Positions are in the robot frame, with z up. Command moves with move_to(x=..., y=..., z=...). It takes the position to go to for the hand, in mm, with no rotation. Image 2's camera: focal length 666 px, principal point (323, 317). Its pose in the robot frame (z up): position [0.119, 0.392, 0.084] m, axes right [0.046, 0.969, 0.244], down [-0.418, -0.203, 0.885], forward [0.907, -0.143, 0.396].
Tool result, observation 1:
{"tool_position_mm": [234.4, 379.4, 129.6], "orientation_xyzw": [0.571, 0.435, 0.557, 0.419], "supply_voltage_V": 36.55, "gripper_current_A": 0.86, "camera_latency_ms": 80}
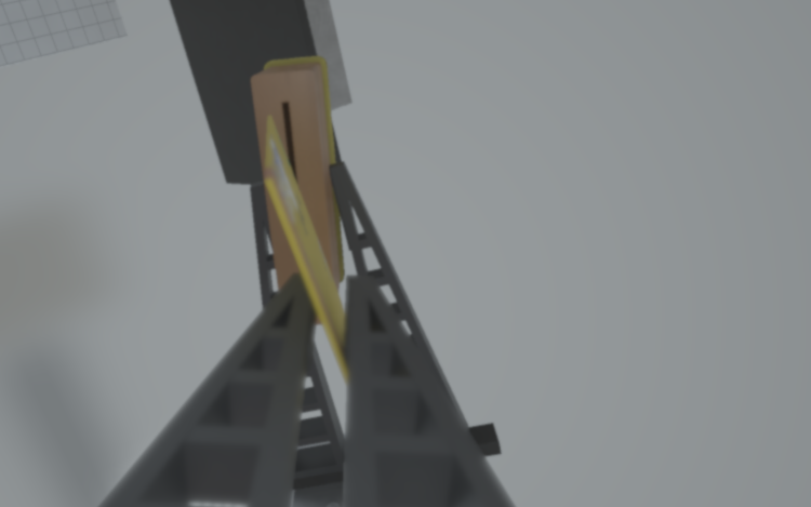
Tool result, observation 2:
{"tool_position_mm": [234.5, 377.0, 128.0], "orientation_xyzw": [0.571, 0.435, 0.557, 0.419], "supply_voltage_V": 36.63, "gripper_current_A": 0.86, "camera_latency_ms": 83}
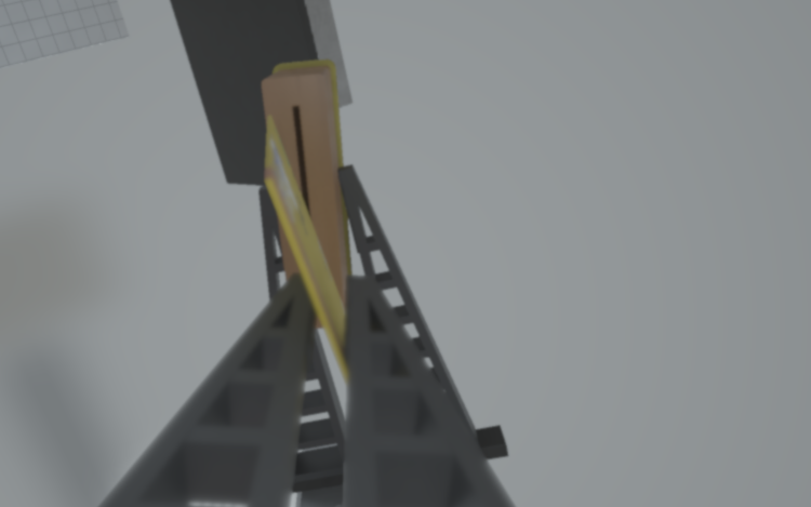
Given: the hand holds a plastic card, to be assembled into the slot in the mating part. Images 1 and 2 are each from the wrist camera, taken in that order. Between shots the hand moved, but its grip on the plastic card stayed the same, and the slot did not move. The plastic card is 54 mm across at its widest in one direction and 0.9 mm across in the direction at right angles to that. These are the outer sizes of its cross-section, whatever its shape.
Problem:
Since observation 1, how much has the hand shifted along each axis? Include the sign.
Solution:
[0.1, -2.4, -1.6]
